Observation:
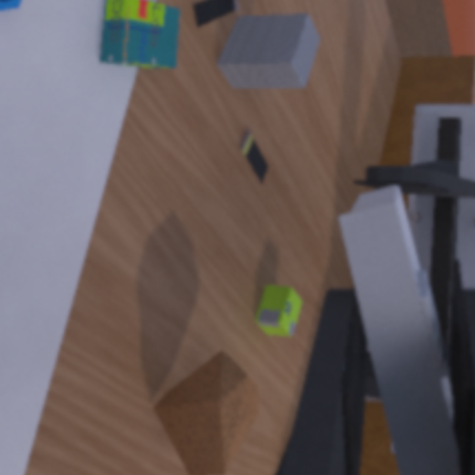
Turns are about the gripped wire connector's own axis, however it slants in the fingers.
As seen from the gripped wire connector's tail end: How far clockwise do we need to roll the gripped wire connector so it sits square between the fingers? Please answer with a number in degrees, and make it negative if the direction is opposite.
15
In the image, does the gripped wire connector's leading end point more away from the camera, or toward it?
Away
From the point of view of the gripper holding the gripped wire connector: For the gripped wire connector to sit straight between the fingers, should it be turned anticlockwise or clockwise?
Clockwise
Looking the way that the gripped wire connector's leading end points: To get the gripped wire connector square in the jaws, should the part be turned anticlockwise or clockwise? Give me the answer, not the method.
Clockwise
